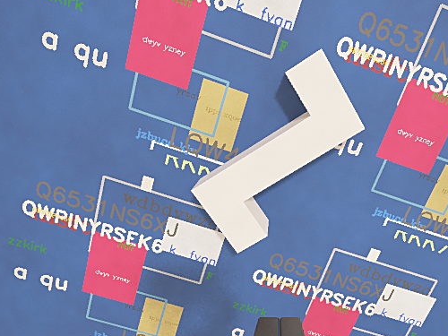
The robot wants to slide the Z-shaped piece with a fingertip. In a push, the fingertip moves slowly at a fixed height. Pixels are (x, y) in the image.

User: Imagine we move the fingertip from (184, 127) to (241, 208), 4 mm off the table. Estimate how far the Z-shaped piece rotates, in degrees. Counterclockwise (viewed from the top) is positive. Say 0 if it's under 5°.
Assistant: 30
